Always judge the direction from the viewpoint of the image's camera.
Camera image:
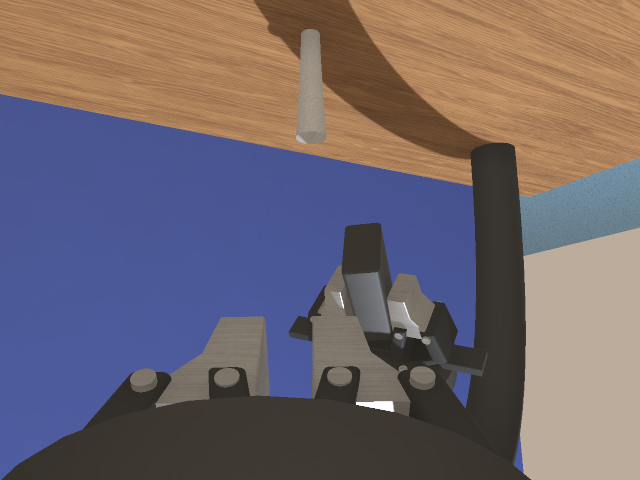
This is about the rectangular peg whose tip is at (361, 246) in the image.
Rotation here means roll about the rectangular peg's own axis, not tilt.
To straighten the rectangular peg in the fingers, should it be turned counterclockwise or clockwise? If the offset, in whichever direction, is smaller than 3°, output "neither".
clockwise
